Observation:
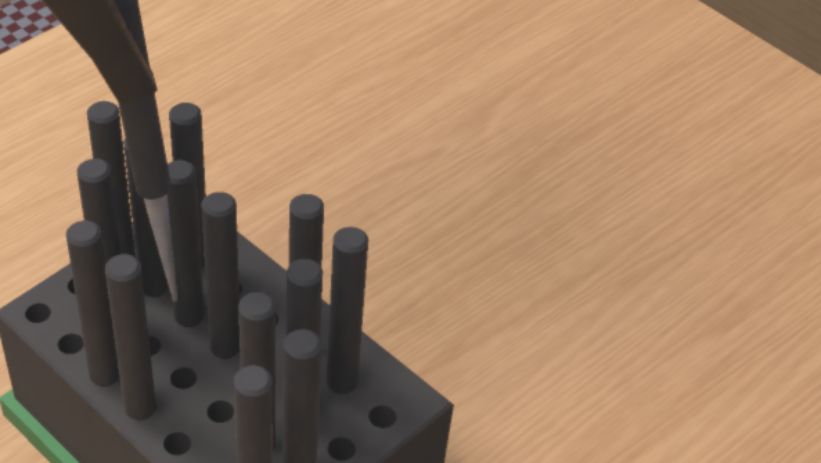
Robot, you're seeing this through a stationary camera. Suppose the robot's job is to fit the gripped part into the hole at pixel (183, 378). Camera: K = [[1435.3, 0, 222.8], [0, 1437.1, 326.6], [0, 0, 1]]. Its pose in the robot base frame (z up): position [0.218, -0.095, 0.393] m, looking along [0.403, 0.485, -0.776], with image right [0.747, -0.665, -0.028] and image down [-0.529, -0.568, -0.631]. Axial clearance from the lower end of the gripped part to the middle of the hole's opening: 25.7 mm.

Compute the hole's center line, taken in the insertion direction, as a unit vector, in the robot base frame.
[0.00, 0.00, -1.00]
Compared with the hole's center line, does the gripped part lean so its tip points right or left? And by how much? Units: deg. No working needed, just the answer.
Right, 4.1 degrees
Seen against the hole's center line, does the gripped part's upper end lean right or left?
Left
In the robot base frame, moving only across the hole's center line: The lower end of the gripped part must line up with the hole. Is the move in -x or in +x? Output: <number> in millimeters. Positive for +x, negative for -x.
-4.8
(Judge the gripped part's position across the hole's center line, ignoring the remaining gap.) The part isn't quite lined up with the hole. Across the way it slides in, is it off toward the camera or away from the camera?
away
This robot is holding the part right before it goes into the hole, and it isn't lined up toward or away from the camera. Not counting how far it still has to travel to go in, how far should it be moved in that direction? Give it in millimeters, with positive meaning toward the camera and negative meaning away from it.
+8.6 mm
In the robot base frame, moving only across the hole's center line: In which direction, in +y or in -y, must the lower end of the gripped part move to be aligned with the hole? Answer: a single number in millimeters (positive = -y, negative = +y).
7.2
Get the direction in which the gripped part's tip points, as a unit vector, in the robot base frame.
[0.05, -0.06, -1.00]
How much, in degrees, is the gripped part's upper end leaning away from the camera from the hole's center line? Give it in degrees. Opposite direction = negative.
0.9
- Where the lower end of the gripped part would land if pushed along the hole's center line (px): x=179, y=355
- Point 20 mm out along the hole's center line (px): x=180, y=335
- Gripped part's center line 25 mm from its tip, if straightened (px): x=170, y=240
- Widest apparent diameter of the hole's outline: 27 px
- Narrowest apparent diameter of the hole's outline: 22 px
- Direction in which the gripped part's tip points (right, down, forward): [0.10, 0.64, 0.77]
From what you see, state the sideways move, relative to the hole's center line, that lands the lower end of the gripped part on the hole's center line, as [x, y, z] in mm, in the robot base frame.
[-4.8, -7.2, 0.0]
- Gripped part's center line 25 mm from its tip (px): x=163, y=239
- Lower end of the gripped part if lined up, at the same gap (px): x=179, y=322
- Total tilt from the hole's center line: 4.2 degrees
